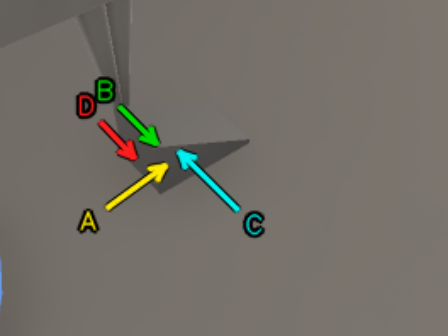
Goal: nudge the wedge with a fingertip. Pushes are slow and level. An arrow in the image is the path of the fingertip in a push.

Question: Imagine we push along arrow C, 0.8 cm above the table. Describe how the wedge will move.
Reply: It slides along with almost no turn.
